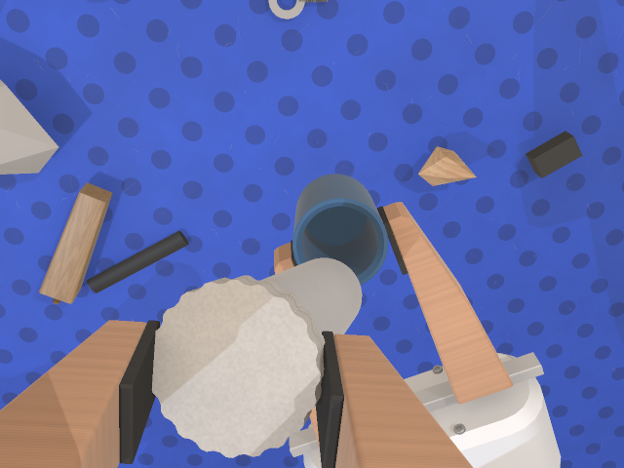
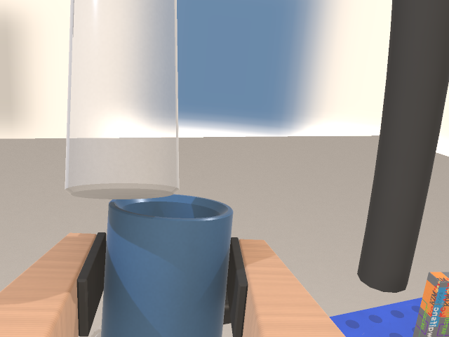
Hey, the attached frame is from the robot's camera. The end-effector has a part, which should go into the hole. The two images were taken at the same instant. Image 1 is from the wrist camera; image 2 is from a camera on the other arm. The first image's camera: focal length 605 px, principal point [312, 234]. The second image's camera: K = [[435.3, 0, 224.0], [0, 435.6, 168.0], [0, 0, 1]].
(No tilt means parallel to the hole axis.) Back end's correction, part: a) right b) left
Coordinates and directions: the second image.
a
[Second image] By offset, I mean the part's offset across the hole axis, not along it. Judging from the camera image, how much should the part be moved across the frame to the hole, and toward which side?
13.0 mm toward the right
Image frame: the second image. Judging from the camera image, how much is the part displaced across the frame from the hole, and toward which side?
13.0 mm toward the left
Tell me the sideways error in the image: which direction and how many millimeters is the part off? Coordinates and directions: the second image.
Left, 13.0 mm
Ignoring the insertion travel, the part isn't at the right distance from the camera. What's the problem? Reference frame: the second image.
It's too close to the camera.
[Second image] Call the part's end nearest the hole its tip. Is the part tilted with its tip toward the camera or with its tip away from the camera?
It's tilted 17° with its tip toward the camera.
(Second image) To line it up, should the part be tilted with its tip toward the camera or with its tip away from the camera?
Tilt it 17° with its tip away from the camera.
